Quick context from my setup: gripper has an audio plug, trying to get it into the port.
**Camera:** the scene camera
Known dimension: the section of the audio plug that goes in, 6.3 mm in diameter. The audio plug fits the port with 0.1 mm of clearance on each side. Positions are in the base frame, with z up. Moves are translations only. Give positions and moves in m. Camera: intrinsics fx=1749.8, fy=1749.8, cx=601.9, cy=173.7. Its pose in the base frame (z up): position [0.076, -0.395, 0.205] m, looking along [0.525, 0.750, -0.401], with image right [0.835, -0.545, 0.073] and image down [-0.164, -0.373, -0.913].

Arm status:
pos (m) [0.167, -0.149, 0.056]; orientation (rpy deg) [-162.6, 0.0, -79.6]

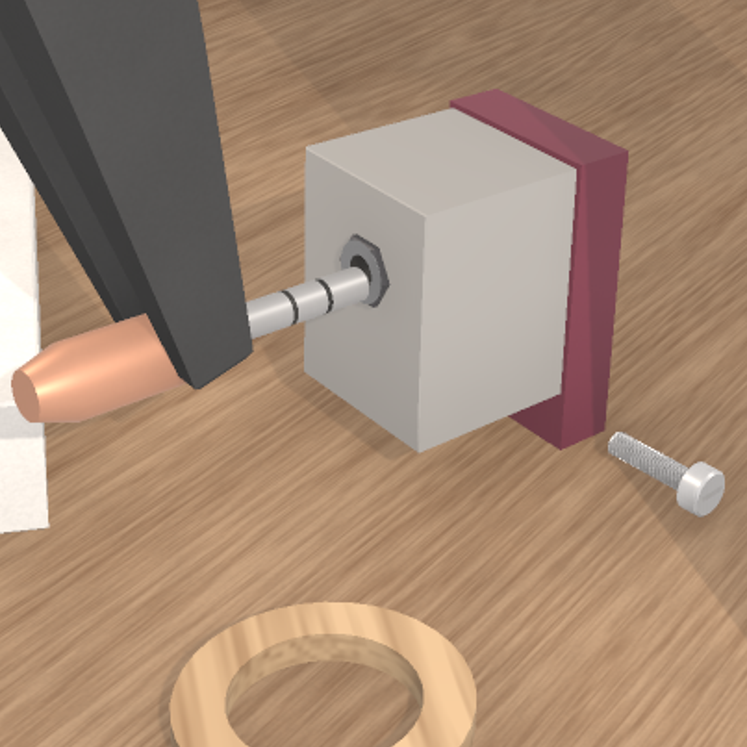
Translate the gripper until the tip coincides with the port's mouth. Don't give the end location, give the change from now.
[0.002, 0.004, 0.000]

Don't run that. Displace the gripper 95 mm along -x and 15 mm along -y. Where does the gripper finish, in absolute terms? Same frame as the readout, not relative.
[0.072, -0.164, 0.056]
